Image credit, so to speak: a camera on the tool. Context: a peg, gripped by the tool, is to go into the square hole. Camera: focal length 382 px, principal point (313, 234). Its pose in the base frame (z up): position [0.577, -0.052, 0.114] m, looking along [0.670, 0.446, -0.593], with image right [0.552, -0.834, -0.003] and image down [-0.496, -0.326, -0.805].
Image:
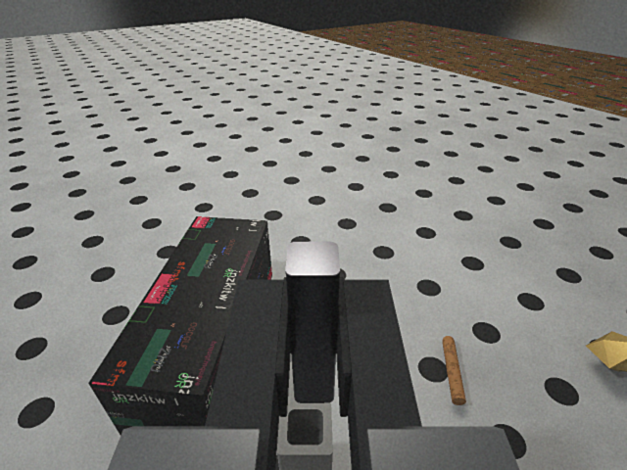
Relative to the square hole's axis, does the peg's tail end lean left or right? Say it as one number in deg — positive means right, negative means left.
0
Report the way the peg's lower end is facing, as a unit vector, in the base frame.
[0.00, -0.01, -1.00]
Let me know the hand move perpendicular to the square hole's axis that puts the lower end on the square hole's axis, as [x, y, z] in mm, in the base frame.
[-1.0, 2.9, 0.0]
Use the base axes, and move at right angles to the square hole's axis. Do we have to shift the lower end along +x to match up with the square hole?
no
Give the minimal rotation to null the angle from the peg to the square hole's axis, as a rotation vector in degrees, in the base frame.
[0, 0, 0]
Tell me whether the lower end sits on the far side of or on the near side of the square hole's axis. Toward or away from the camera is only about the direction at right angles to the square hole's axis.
near side
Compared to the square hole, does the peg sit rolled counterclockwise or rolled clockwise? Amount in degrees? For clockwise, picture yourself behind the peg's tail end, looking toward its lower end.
0°
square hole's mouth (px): (305, 426)
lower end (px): (314, 384)
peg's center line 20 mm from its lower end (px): (313, 340)
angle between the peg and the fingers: 90°
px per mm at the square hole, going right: 3.0
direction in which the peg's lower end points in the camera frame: [0.01, 0.81, 0.59]
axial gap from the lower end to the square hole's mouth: 25.7 mm
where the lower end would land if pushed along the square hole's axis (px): (314, 428)
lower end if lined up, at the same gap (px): (304, 382)
